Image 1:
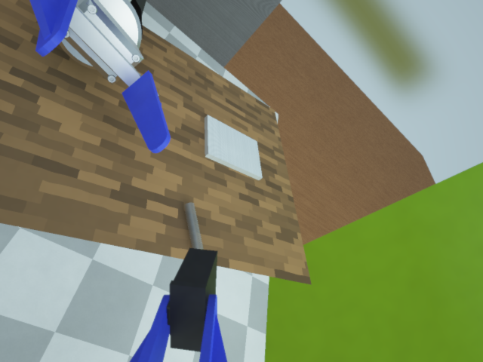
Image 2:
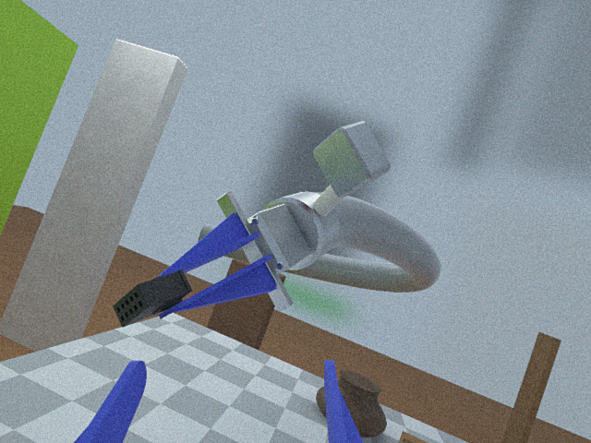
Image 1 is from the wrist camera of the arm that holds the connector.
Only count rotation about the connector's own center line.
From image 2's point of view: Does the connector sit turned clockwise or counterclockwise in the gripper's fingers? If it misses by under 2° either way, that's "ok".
Counterclockwise
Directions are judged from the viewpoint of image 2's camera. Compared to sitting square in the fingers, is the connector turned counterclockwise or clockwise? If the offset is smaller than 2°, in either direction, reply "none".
Counterclockwise
